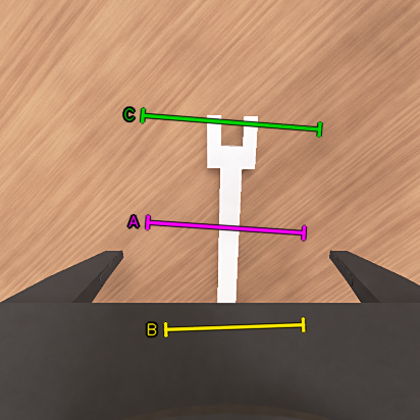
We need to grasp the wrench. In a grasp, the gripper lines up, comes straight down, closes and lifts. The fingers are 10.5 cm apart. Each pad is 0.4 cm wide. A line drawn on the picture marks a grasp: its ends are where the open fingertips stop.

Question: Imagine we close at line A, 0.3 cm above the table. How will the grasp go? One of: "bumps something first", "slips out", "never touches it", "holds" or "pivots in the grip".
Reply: holds
